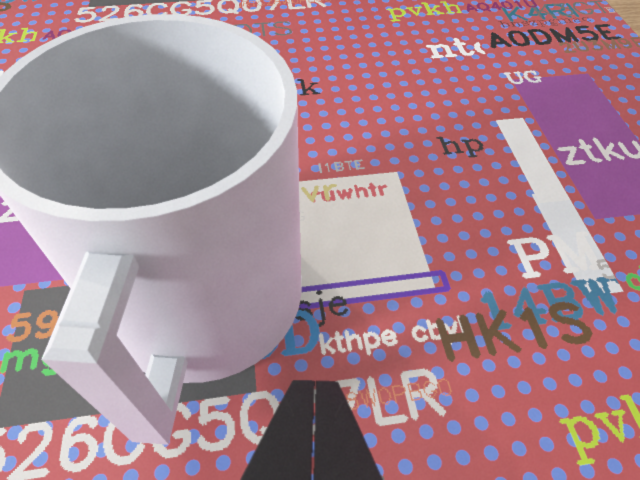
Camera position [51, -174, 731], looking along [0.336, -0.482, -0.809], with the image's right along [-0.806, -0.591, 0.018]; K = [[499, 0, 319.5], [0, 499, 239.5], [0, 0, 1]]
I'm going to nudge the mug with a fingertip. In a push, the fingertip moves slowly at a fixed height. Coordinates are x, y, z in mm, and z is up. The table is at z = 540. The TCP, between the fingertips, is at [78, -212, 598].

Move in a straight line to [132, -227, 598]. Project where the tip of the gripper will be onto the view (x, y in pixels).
[207, 252]

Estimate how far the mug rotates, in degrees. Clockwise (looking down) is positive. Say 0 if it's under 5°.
0
